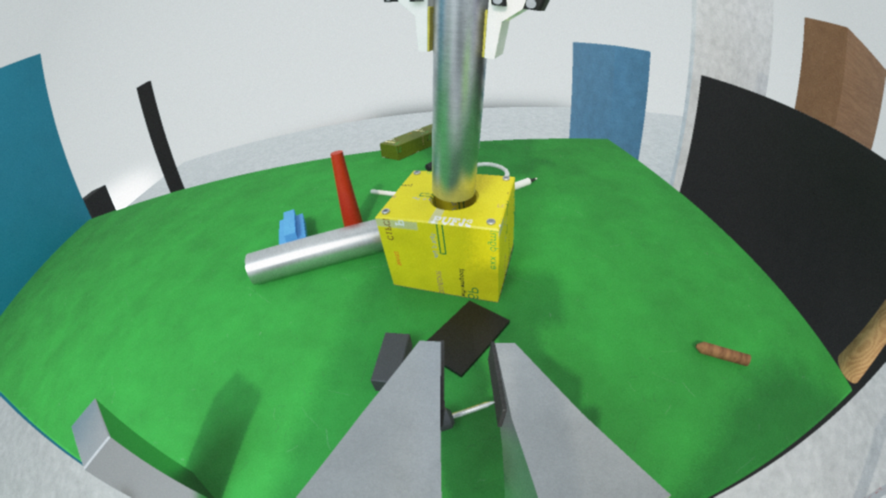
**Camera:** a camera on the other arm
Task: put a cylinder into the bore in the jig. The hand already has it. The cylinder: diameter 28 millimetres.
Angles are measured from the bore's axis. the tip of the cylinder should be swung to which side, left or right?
right

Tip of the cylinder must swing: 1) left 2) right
2

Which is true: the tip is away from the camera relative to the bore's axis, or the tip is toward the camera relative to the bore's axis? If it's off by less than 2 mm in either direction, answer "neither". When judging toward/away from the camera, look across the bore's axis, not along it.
neither

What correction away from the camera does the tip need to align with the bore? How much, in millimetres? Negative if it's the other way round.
-0.6

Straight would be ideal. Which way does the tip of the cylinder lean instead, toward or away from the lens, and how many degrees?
Away from the lens, 5°

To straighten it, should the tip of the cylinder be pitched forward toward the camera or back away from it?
The tip should be pitched forward toward the camera.

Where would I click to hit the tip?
[453, 189]

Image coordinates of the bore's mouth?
[454, 196]

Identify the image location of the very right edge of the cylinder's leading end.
[474, 189]

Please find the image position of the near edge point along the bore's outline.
[455, 208]

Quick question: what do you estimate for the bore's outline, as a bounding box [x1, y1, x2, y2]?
[431, 185, 476, 209]

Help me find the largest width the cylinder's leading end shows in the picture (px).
43 px

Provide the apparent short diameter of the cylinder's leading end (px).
24 px

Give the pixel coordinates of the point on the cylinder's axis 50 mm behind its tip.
[457, 117]

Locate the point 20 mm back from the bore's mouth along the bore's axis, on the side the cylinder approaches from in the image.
[451, 169]

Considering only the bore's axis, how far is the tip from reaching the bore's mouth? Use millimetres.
5.2 mm

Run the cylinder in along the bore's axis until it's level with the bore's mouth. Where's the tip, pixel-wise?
[454, 196]
